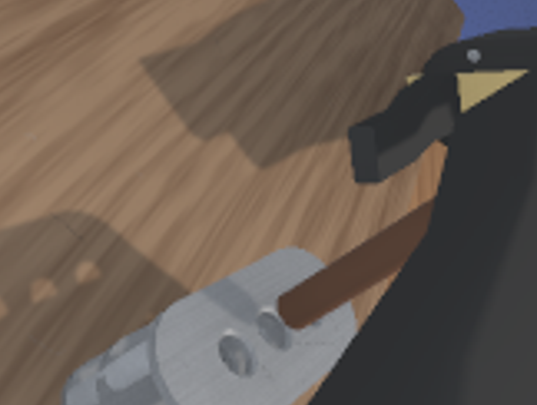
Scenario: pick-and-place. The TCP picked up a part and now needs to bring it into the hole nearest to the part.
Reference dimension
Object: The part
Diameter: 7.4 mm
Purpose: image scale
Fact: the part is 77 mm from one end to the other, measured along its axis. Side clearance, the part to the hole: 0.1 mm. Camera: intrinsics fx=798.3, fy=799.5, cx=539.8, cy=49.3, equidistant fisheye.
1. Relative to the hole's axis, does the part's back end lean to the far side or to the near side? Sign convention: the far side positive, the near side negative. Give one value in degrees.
1
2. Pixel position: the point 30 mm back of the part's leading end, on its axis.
(413, 236)
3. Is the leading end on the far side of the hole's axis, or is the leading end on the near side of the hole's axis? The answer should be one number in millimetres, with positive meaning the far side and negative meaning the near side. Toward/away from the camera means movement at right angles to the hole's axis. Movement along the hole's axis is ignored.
-1
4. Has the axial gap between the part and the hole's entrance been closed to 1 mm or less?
No
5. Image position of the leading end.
(290, 312)
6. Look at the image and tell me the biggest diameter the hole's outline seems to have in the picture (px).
41 px
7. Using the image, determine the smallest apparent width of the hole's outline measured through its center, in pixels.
24 px
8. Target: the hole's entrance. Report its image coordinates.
(274, 328)
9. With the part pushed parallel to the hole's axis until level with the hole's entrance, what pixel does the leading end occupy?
(269, 325)
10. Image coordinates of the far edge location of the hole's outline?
(285, 322)
